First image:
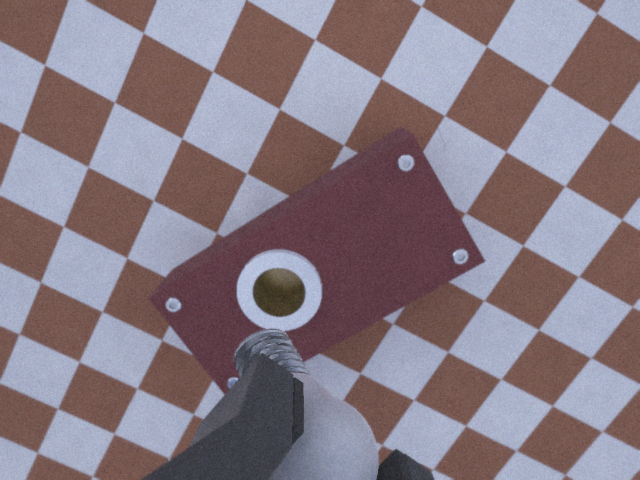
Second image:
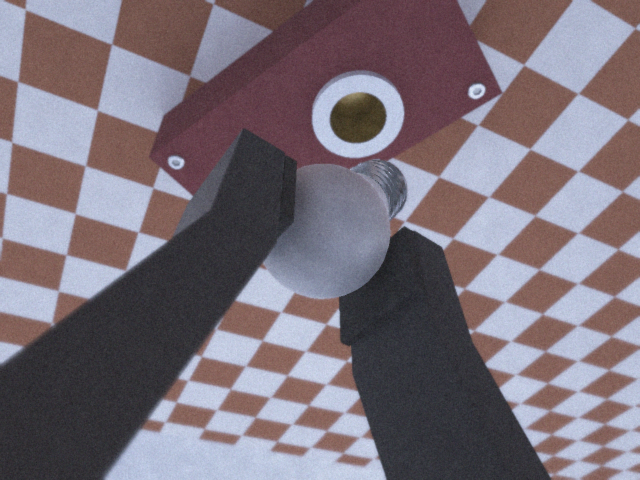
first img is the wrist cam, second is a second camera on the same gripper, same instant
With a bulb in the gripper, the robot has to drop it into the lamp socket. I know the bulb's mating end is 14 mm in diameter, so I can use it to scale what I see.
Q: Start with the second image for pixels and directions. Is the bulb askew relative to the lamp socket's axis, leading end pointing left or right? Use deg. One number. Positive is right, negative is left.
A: 23

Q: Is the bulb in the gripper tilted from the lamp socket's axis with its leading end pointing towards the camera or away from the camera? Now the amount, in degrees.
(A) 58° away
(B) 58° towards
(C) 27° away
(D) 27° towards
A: C

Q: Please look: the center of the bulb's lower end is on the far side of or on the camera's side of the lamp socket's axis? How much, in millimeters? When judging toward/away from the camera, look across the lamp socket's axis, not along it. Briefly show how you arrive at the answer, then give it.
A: The second image: leading end at (378, 188), lamp socket at (358, 118)
The first image: leading end at (261, 349), lamp socket at (279, 292)
Let g be the gap along the axis, d the offset away from the second image's camera, and s the offset to the right in the second image
s ≈ 1.3 mm
In the second image it looks 15.7 mm out along the axis: 0.5 g + 0.87 d - 0.01 s = 15.7
In the first image it looks 13.4 mm out along the axis: 0.4 g - 0.83 d + 0.38 s = 13.4
Solving: g = 31.8 mm, d = -0.2 mm
So: camera's side, 0.2 mm
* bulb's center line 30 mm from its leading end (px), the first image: (319, 463)
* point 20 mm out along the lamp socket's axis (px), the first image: (271, 324)
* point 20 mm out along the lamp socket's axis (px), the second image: (366, 160)
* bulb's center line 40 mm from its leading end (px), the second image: (292, 254)
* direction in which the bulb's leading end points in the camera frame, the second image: [0.43, -0.34, 0.83]
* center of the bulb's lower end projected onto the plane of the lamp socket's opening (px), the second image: (362, 117)
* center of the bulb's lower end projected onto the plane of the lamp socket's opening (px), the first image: (274, 293)
